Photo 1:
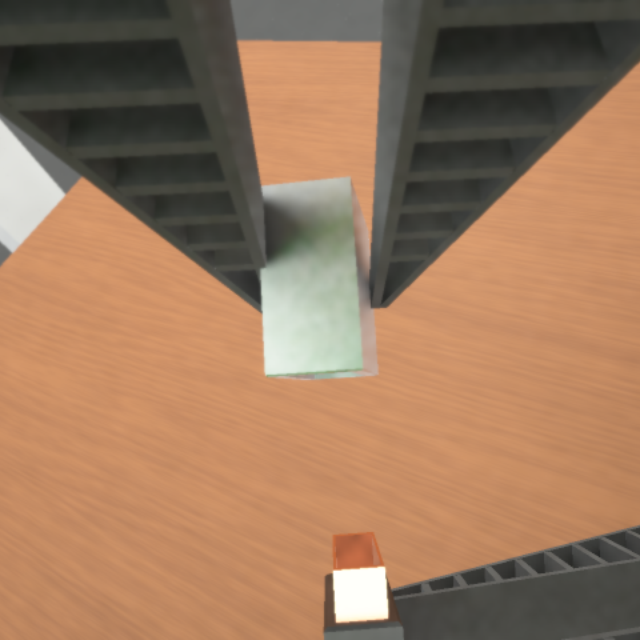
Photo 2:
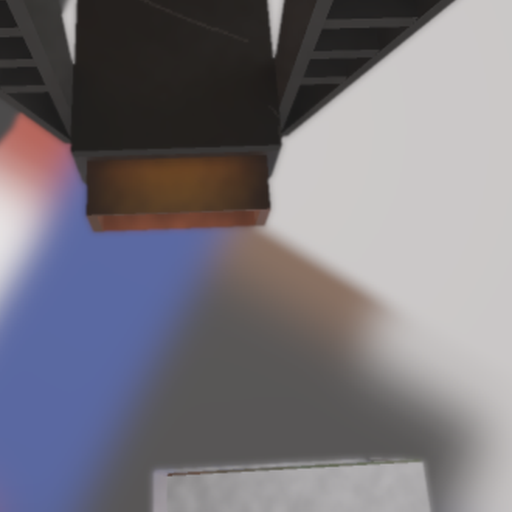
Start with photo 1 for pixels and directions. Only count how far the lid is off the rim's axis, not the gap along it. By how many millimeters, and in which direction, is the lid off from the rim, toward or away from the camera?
12 mm toward the camera

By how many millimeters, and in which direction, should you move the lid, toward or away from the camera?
12 mm away from the camera

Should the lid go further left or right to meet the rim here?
right

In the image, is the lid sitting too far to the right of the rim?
No

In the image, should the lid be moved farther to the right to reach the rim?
Yes
